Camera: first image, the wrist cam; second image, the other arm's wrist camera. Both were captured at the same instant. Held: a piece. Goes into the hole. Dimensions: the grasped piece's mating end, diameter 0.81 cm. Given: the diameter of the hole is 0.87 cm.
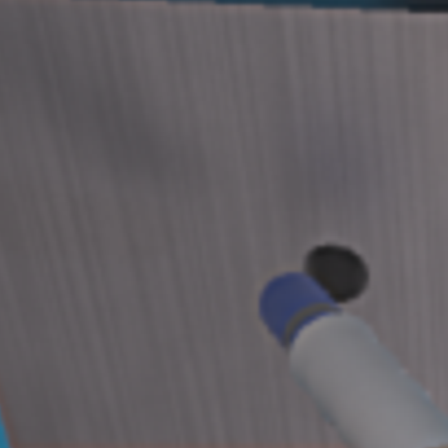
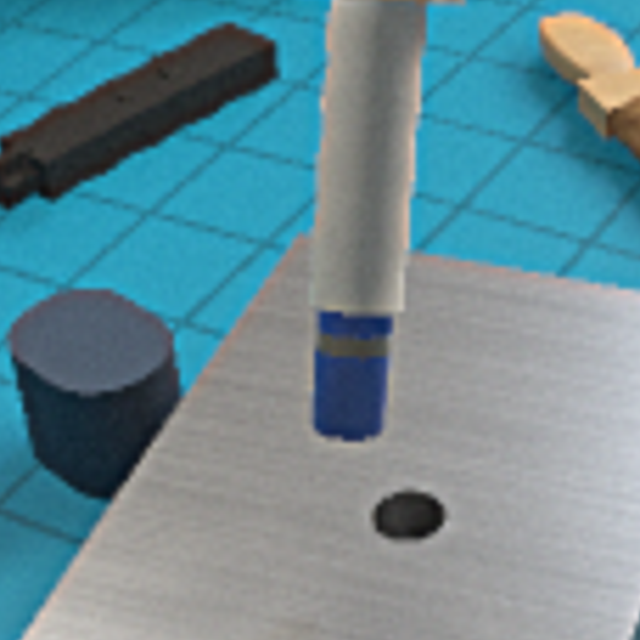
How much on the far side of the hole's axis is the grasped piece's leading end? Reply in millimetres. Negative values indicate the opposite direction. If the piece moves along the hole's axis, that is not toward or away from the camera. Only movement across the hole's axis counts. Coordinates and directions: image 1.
-4.0
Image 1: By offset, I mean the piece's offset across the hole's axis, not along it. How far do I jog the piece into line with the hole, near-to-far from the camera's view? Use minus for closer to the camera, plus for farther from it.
+4.0 mm
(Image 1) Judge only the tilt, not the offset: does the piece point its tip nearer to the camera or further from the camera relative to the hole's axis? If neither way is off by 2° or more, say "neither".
further
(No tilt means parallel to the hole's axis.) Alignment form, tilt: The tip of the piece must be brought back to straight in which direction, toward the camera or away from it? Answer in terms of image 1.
The tip must be brought back 9.2° toward the camera.
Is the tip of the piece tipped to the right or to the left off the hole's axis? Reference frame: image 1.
left
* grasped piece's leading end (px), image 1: [288, 299]
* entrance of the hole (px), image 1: [334, 274]
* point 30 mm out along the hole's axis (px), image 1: [315, 409]
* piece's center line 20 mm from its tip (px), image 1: [353, 379]
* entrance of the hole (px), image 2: [408, 516]
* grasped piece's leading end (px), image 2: [347, 432]
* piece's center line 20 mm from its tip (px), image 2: [359, 250]
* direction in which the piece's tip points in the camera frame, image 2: [-0.09, 0.93, 0.37]
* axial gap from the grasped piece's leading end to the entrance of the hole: 14.5 mm
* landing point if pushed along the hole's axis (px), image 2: [356, 530]
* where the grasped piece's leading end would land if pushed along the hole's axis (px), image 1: [299, 239]
